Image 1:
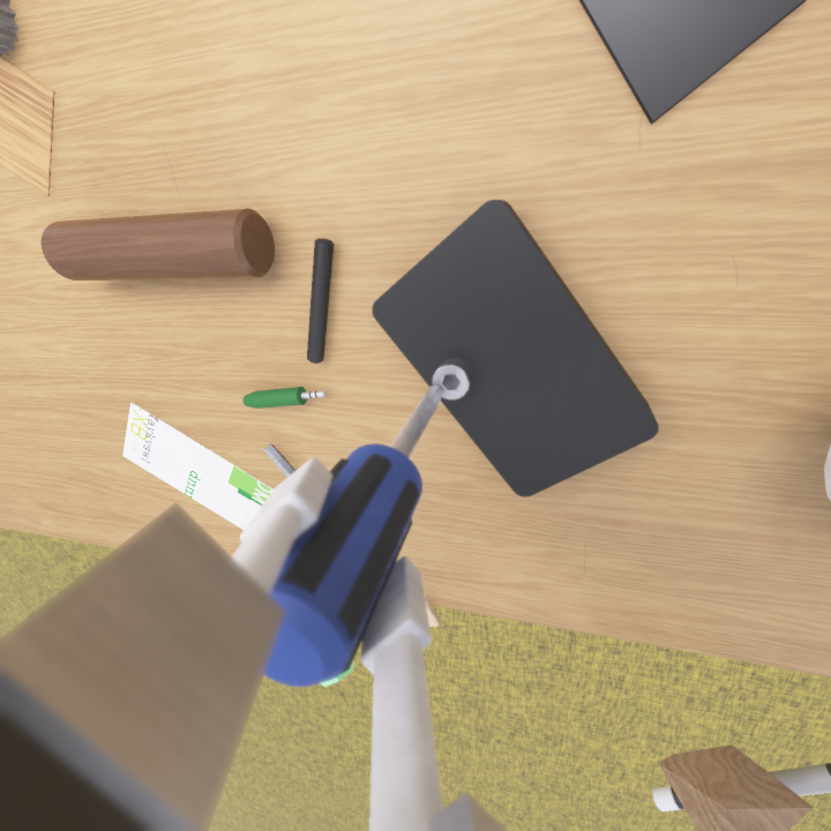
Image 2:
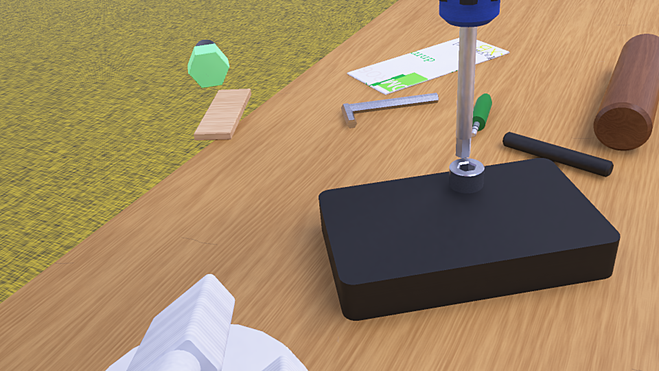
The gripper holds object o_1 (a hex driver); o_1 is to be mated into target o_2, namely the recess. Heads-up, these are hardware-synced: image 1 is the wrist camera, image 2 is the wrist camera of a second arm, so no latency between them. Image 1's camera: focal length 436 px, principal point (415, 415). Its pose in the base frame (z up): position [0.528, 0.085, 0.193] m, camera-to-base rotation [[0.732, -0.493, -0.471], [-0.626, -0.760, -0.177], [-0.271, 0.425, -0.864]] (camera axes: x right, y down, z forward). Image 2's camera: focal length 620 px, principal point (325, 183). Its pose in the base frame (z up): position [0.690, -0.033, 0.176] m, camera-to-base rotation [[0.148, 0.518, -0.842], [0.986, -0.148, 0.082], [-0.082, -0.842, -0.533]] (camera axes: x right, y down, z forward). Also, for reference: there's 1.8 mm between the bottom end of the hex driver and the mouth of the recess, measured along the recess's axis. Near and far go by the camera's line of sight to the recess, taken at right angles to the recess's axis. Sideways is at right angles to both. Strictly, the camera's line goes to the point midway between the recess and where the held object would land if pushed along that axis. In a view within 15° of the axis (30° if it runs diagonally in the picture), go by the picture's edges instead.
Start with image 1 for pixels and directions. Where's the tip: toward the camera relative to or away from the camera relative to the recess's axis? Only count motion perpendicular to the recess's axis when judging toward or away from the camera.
Away
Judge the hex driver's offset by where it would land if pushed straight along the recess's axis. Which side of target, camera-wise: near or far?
Far.
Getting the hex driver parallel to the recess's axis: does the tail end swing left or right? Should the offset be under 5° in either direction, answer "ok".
ok
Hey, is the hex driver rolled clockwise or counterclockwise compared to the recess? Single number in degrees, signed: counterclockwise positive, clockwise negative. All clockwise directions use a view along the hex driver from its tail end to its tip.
0.4
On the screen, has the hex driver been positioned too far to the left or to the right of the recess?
It has been positioned too far to the left.
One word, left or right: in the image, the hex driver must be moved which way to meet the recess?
right
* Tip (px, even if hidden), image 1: (435, 392)
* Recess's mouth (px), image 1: (450, 383)
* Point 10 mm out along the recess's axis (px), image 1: (445, 392)
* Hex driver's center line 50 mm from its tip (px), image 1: (399, 452)
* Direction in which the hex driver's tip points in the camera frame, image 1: [0.27, -0.42, 0.86]
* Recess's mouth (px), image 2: (466, 166)
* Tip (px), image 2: (462, 155)
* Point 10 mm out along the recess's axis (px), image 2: (467, 147)
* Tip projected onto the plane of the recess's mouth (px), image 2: (462, 158)
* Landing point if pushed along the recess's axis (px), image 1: (436, 390)
